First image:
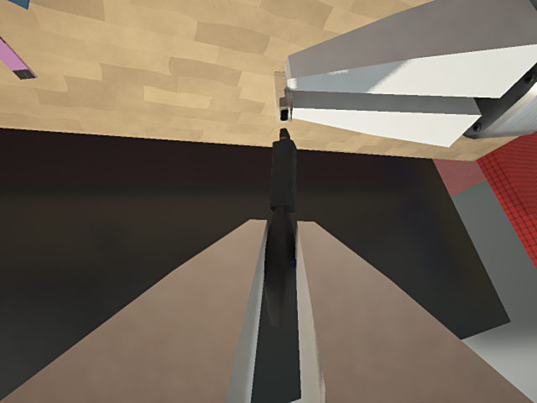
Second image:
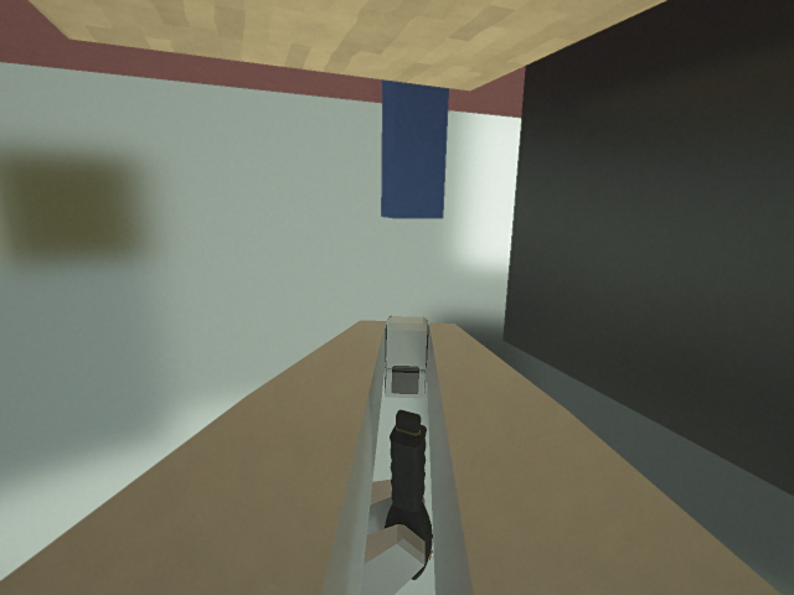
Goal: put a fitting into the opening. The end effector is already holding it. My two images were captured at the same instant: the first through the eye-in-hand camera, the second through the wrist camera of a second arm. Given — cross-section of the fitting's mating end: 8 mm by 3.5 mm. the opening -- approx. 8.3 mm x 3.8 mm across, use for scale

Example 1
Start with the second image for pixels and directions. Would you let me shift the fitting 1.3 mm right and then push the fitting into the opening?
Not yet. That move goes the wrong way. Tilt the fitting's tail end 6 degrees toward the camera, pivoting on its tip. Roll it 19 degrees clockwise, as seen from its tail end. Move the fitting 1.3 mm left. Then slide it straight in.
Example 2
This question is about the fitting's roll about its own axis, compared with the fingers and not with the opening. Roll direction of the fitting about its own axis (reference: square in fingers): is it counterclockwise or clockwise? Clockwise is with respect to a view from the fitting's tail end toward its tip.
counterclockwise
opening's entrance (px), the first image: x=284, y=115
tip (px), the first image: x=285, y=132
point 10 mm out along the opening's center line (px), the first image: x=286, y=131
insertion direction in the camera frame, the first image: [-0.06, -0.92, 0.39]
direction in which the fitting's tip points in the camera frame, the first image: [0.05, -0.93, 0.36]
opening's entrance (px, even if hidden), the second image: x=404, y=390
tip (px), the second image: x=408, y=415
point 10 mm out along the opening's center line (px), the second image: x=404, y=417
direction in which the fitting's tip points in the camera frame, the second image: [-0.01, -0.89, -0.45]
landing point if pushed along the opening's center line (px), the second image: x=409, y=390
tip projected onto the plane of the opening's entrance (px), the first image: x=283, y=117
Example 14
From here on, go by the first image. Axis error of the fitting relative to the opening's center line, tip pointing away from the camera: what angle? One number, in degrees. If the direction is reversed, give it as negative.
-1
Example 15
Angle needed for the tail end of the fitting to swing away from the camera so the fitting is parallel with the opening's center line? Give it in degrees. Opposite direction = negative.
-1
